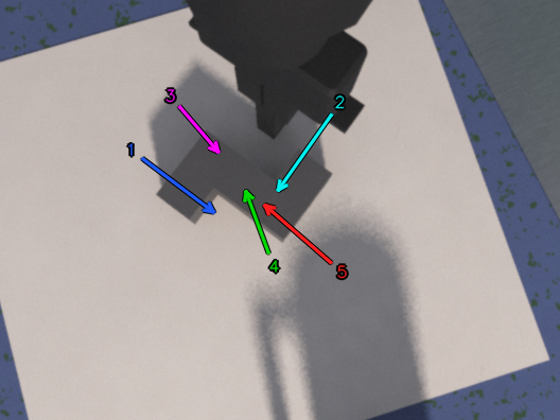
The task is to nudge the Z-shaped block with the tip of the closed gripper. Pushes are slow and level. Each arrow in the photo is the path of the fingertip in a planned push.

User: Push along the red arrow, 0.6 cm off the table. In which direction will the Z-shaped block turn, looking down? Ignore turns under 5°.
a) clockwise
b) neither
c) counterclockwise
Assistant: b
